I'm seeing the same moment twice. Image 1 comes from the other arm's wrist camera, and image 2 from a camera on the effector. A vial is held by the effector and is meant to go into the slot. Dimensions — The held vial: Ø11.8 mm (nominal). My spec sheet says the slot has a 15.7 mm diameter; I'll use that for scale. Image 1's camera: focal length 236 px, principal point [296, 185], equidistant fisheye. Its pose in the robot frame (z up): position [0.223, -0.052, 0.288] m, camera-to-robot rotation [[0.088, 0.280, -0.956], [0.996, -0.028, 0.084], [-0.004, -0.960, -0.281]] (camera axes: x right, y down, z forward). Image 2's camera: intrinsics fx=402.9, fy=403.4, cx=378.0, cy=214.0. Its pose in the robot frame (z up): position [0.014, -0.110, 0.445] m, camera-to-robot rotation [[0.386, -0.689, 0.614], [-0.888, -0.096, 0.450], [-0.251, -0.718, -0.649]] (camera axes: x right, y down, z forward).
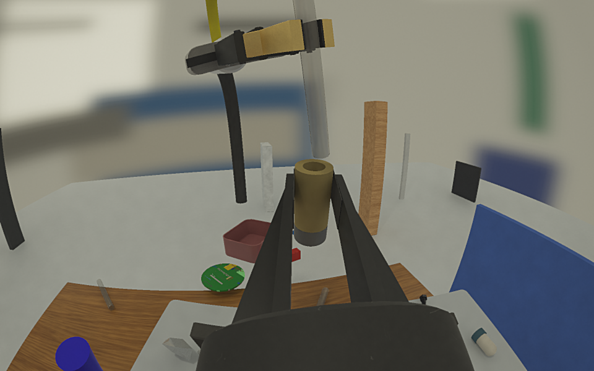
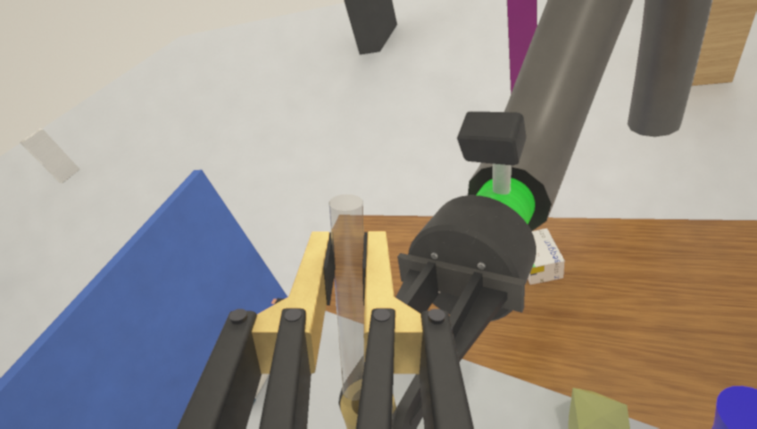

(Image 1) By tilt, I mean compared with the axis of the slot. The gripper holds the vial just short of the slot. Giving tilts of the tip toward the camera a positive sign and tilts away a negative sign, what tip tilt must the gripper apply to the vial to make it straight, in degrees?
+5°

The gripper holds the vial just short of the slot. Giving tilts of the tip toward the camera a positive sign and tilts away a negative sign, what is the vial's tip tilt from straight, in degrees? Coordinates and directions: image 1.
-5°

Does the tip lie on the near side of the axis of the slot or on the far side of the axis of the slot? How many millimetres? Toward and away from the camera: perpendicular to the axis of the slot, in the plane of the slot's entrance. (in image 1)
Far side, 2 mm

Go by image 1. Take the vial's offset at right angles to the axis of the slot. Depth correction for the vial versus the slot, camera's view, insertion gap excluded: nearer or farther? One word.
nearer

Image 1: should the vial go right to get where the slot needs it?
no

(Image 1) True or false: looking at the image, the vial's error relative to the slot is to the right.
True

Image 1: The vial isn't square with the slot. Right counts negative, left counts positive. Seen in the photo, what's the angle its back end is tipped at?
8°

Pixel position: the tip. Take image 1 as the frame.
[321, 155]

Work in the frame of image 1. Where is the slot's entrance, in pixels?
[314, 166]

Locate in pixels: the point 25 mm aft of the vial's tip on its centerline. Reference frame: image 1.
[317, 119]

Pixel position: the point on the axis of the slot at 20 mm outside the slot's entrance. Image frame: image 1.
[315, 138]

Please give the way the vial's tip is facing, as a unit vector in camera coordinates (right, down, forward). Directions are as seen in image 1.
[0.13, 0.83, 0.54]

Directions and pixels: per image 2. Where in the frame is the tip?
[354, 390]

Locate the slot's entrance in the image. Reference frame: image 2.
[367, 401]

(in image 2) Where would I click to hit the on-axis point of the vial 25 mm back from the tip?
[353, 354]

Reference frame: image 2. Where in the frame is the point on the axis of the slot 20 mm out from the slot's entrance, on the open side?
[359, 374]

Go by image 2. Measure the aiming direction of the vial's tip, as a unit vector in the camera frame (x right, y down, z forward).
[0.00, 0.86, 0.51]

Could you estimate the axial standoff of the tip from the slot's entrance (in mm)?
8 mm

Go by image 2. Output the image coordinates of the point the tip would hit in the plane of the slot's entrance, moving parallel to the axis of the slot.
[357, 400]

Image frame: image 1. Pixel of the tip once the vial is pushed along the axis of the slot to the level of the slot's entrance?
[320, 165]

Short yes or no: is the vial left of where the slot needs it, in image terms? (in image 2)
Yes

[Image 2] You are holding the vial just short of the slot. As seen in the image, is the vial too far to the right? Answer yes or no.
No
